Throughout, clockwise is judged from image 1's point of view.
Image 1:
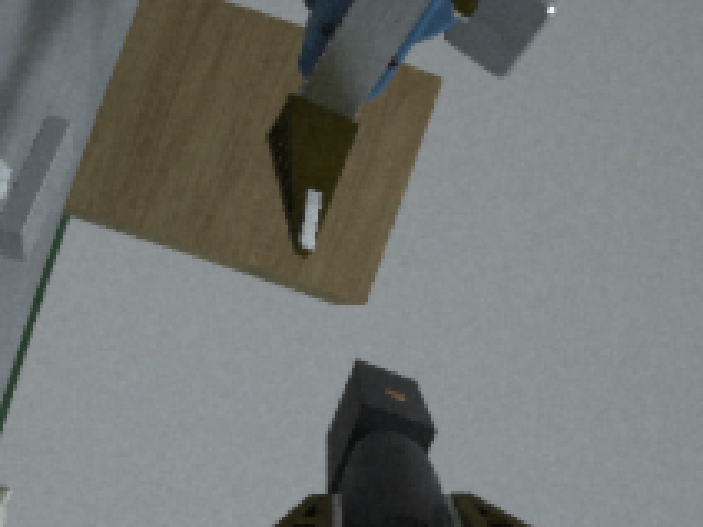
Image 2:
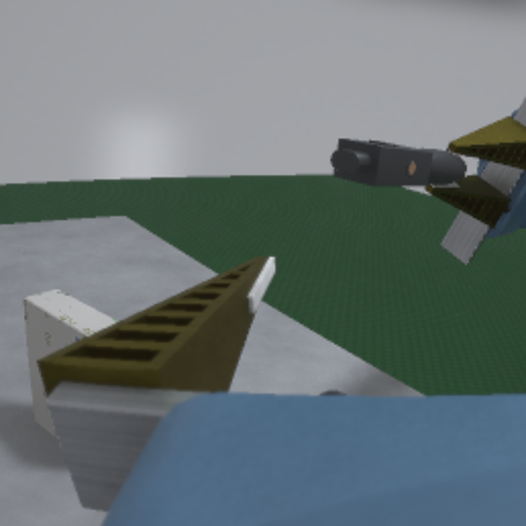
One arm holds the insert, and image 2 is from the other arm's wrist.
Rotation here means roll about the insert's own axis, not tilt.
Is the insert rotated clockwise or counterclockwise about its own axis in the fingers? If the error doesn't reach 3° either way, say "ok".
Clockwise

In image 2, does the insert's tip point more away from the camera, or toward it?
Toward

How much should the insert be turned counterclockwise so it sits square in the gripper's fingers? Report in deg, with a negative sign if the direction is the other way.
20.5
